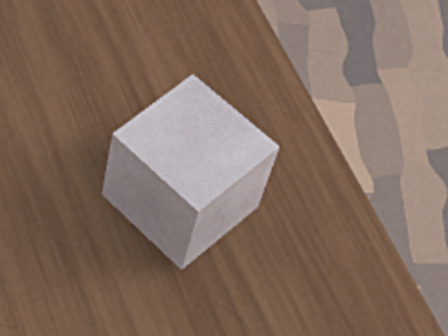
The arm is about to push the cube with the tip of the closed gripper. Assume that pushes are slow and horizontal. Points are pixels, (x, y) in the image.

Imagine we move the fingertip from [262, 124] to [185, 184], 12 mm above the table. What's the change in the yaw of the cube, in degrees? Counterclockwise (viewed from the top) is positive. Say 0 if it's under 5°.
0
